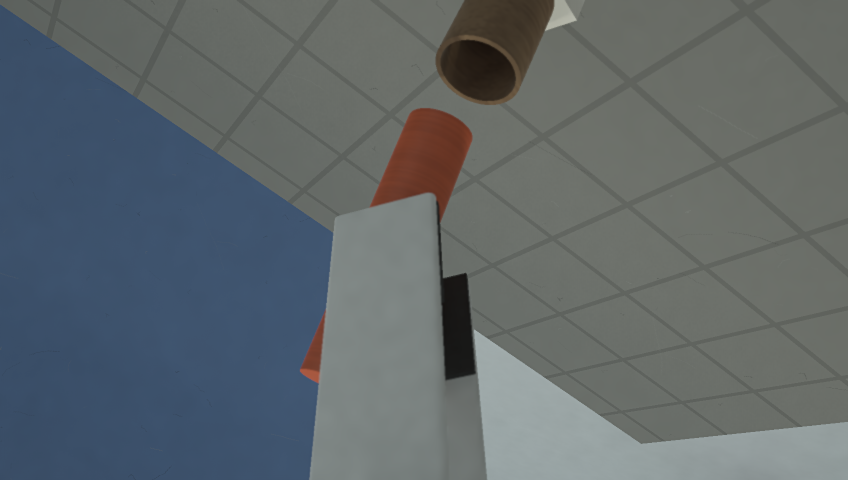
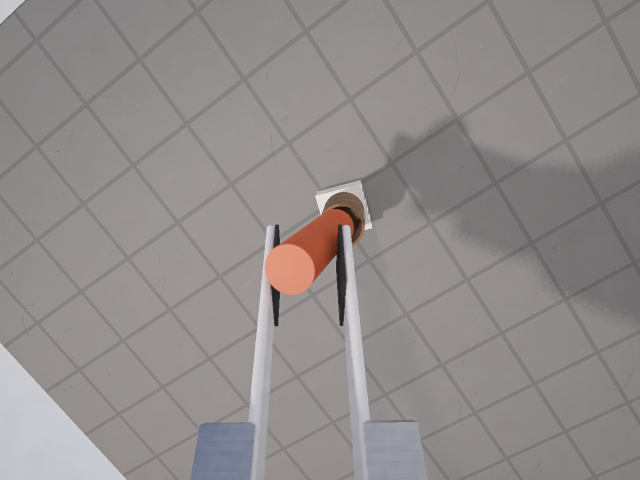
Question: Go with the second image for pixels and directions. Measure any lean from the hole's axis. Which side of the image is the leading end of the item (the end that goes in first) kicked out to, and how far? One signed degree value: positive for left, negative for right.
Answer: -9.9°
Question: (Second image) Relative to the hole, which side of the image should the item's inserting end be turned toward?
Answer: Left
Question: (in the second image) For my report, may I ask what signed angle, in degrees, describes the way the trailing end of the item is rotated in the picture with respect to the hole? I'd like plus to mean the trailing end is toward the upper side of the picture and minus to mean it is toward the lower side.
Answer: +3.0°
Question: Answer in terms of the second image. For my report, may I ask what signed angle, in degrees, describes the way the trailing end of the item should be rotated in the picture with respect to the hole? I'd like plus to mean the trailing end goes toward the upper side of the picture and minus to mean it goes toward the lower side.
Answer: -3.0°
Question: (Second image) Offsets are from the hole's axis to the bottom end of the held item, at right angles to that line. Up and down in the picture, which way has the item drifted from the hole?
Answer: Up
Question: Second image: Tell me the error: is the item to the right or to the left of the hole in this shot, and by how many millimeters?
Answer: To the left, 2.1 millimeters
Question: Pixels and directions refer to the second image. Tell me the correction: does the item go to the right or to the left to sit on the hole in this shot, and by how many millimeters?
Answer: To the right, 2.1 millimeters
